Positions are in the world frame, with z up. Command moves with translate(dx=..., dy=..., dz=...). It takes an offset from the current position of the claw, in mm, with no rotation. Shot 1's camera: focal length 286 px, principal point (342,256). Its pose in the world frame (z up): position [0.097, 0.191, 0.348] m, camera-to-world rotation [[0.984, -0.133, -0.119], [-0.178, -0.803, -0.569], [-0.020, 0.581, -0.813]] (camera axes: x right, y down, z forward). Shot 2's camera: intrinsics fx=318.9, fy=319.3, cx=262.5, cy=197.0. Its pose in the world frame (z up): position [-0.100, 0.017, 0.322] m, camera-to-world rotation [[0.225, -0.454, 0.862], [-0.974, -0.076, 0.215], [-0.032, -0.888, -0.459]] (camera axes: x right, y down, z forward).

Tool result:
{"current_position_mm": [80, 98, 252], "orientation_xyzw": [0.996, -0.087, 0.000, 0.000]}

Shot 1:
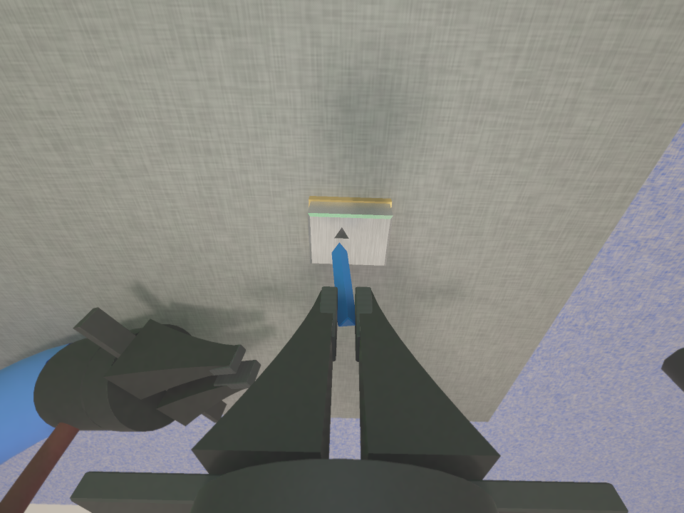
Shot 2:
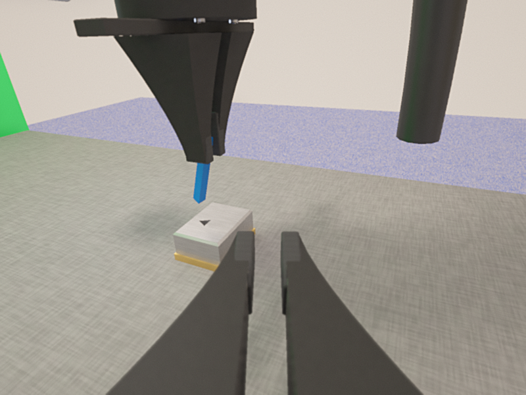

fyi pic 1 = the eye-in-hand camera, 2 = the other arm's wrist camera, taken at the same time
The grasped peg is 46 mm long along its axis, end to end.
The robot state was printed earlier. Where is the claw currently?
[80, 98, 252]

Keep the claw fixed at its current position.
translate(dx=0, dy=0, dz=0)

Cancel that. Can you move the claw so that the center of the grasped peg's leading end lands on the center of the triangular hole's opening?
translate(dx=1, dy=-2, dz=-17)
